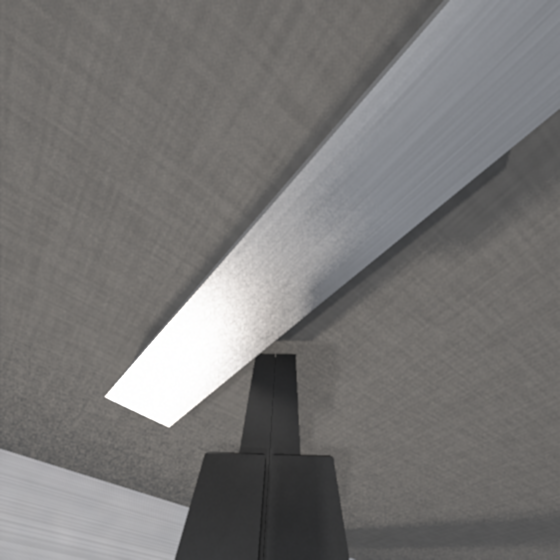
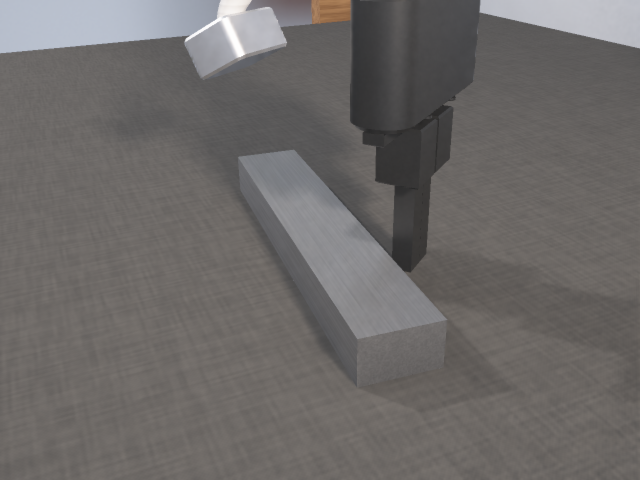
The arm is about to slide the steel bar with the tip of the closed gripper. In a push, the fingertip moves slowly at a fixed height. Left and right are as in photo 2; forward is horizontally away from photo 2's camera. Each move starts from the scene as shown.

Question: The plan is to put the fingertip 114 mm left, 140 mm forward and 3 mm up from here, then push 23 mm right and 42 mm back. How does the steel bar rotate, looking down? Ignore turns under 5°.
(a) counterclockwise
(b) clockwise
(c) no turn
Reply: c

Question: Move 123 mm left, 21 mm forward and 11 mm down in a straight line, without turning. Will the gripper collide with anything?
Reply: Yes

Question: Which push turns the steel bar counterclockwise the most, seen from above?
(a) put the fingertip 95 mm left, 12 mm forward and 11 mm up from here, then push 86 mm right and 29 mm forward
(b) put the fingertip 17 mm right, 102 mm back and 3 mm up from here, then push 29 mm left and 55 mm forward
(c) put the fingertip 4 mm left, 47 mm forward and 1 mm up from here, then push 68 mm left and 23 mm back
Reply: (c)
